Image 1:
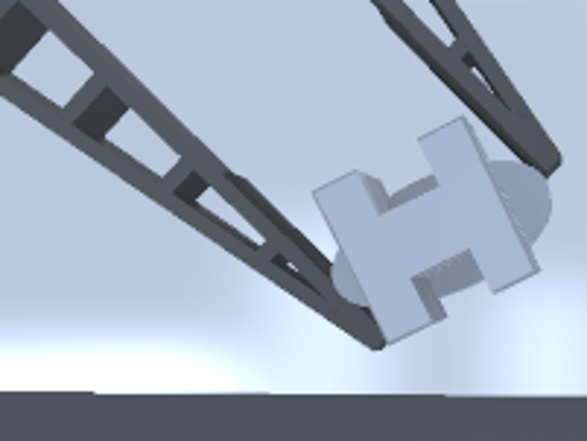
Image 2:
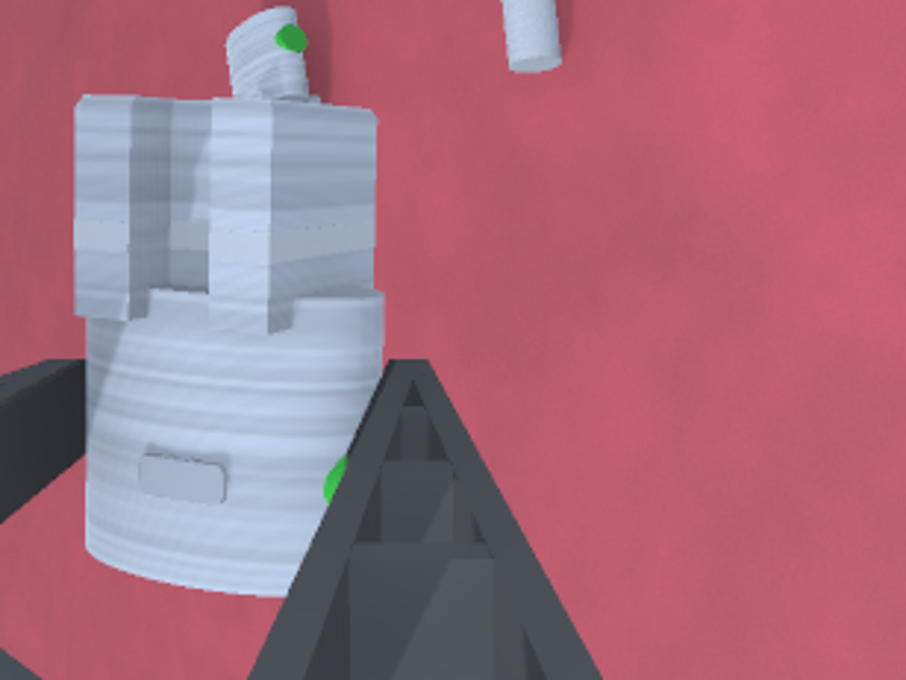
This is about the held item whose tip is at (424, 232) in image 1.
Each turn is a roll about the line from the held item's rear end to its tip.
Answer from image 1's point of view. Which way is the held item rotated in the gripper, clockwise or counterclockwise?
clockwise
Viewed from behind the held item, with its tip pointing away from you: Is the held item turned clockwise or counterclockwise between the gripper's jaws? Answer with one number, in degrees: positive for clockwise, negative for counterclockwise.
-20
